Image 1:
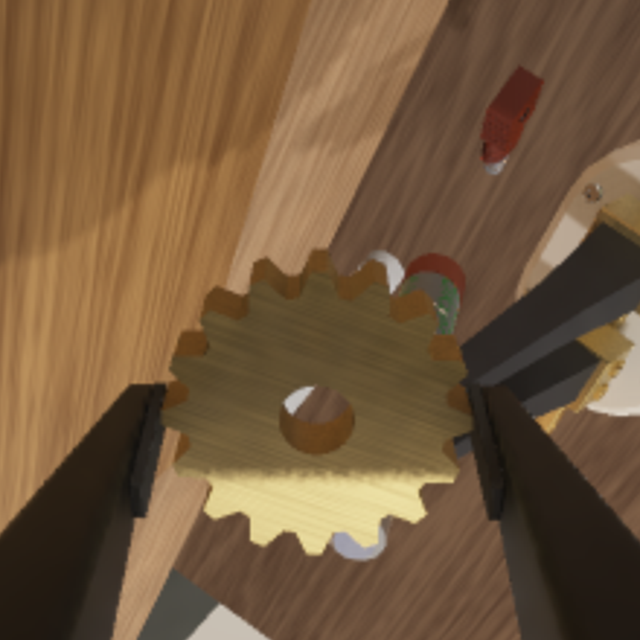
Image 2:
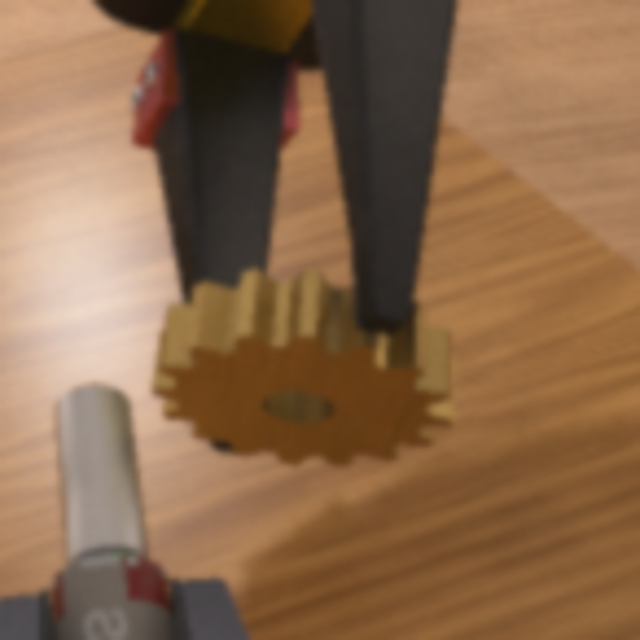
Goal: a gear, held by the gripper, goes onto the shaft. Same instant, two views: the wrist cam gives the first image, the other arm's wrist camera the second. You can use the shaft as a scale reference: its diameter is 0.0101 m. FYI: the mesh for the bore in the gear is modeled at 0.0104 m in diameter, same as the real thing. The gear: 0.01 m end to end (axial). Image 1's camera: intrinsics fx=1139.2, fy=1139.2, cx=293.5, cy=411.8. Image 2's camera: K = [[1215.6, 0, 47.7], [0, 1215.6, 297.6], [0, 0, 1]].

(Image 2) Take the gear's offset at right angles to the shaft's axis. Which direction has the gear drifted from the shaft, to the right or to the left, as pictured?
It has drifted to the right.

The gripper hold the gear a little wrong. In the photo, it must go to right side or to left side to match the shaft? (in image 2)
Left side

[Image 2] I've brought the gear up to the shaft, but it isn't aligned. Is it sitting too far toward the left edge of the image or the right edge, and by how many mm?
The right edge, 28 mm

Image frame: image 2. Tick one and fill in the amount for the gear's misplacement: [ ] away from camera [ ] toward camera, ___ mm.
Away from camera, 19 mm

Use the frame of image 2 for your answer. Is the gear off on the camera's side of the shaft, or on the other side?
the other side

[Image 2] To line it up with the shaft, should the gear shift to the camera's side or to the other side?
the camera's side

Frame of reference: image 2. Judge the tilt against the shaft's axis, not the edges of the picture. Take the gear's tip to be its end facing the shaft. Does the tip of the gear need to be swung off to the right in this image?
Yes.

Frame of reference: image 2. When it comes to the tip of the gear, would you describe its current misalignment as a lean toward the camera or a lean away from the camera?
Away
